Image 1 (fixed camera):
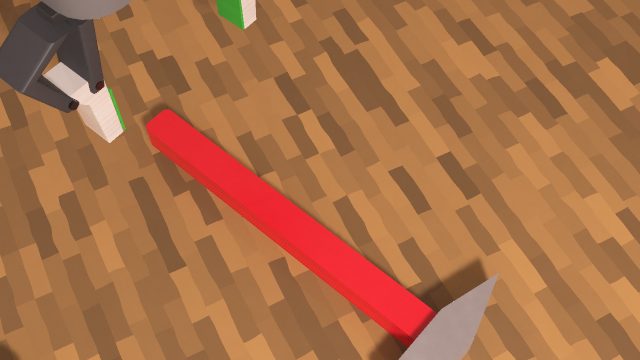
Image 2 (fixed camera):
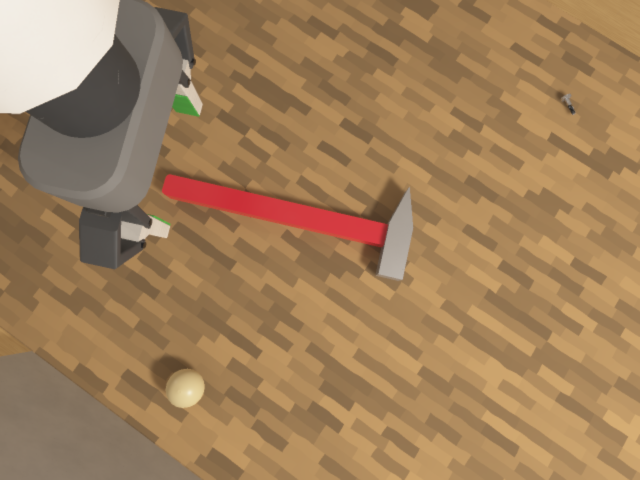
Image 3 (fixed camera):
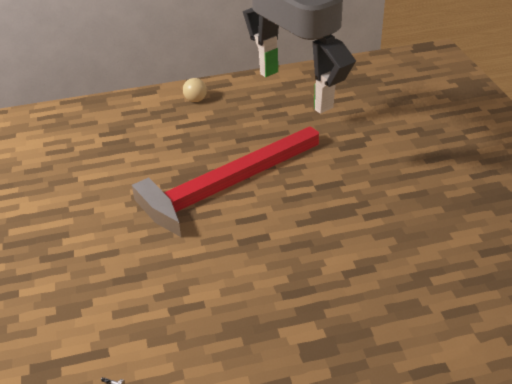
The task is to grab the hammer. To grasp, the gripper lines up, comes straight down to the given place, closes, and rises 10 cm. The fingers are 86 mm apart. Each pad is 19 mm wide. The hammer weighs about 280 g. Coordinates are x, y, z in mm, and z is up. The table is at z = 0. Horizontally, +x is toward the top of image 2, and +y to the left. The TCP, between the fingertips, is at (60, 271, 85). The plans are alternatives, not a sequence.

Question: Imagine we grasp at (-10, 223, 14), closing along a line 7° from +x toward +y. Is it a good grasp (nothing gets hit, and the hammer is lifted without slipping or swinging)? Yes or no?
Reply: No

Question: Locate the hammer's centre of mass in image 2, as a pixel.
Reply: (378, 237)

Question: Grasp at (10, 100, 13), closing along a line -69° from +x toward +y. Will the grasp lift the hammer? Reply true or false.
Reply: true

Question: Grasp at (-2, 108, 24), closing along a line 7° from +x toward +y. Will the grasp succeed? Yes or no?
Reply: No

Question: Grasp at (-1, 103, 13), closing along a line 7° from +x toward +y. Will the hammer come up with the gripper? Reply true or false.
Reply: true

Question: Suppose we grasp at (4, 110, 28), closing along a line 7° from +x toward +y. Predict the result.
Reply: The fingers miss it, and close on air.

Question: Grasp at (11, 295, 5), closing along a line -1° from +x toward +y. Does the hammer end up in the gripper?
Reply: No

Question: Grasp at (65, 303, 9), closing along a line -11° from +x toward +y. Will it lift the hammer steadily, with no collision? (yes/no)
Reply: no

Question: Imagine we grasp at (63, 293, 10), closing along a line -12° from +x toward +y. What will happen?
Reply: It swings in the fingers, since they grip too far from its center of mass.

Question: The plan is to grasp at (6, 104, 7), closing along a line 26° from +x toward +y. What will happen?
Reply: It's held firmly, and lifts cleanly.

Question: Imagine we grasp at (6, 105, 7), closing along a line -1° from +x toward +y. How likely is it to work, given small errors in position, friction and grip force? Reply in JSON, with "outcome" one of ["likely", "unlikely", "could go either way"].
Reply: {"outcome": "likely"}
